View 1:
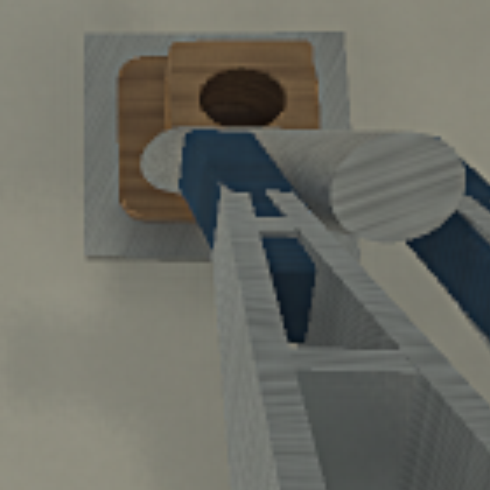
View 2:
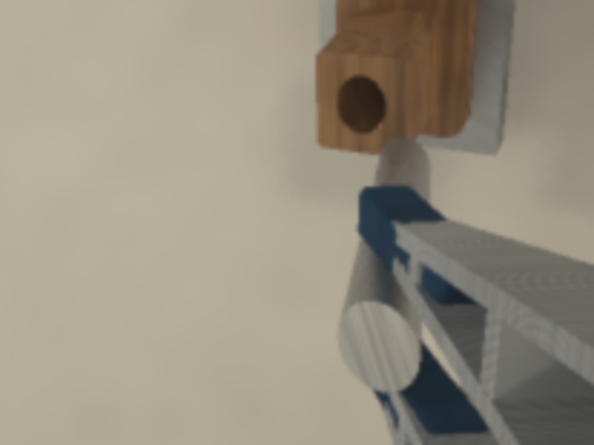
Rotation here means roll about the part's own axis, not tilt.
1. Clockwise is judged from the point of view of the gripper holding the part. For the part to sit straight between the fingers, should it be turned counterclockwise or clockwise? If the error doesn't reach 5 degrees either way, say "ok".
clockwise

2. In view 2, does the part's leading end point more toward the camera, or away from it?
away

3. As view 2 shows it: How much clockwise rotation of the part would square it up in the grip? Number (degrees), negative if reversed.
20
